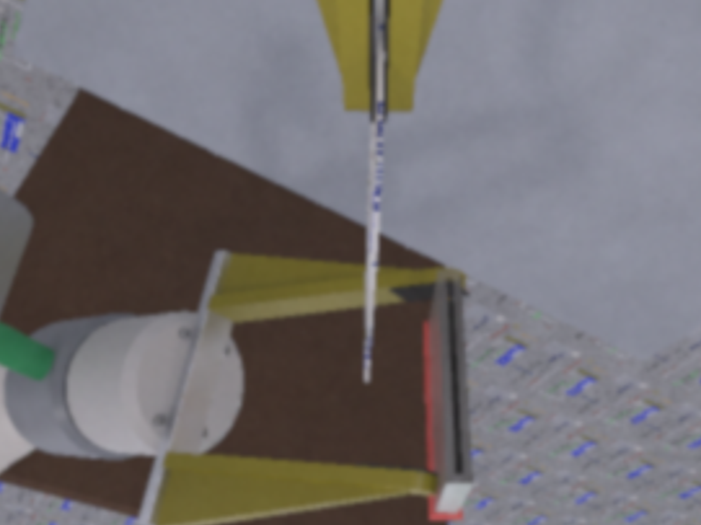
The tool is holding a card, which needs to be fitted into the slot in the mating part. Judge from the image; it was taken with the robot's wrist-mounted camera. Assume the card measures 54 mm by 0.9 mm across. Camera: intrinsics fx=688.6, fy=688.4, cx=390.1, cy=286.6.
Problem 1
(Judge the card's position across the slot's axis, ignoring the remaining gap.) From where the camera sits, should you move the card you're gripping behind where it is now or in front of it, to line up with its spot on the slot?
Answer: In front
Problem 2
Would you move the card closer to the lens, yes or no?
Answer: Yes
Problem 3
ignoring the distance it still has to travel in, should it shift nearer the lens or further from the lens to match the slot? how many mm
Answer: nearer the lens, 19 mm
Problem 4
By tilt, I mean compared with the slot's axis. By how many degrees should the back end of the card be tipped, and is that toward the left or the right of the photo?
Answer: 1.7°, toward the left.
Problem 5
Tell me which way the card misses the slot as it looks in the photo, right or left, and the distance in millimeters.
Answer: Left, 25 millimeters
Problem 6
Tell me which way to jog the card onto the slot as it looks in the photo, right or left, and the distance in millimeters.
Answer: Right, 25 millimeters
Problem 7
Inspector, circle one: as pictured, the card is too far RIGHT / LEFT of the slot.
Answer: Left
